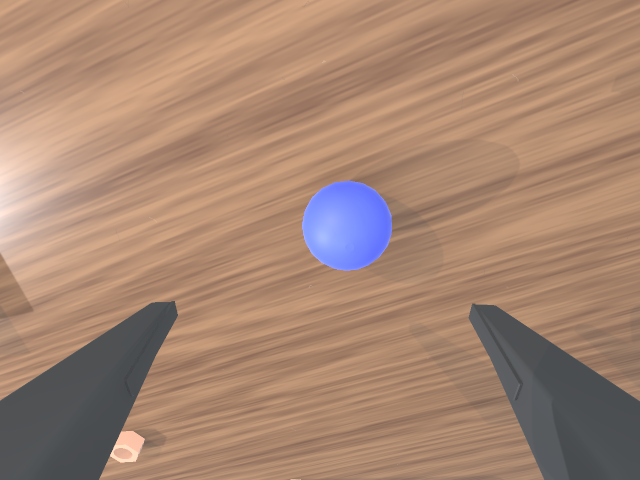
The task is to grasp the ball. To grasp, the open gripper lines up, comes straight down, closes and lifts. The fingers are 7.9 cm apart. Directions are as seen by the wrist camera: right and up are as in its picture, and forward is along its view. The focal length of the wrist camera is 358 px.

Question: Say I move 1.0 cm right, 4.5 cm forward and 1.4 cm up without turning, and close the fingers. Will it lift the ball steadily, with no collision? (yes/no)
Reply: no
